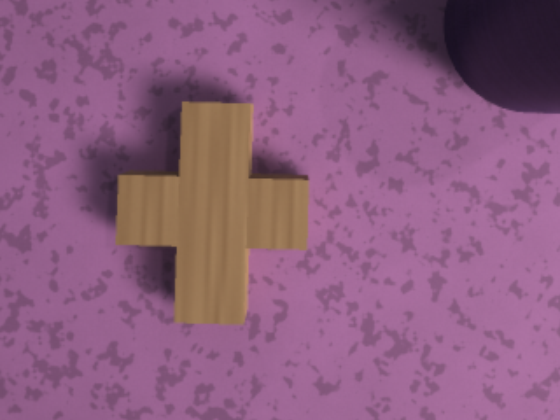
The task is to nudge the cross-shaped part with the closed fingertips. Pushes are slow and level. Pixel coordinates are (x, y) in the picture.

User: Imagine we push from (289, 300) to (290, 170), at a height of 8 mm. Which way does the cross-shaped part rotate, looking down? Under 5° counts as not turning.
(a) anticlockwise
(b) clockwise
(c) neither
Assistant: a
